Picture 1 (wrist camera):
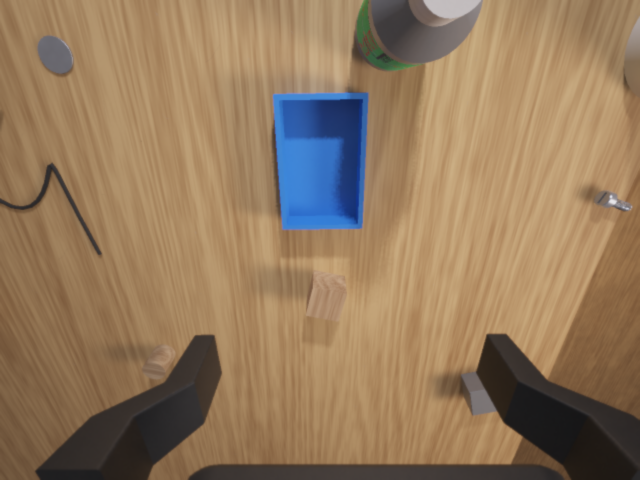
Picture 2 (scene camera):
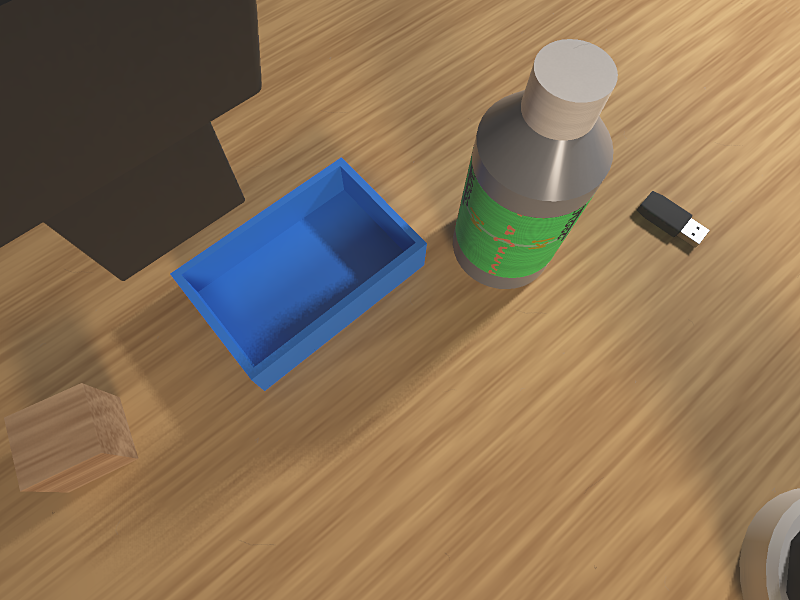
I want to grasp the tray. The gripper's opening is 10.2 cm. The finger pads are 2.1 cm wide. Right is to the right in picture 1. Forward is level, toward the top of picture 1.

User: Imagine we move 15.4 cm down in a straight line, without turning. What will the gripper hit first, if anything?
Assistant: Nothing
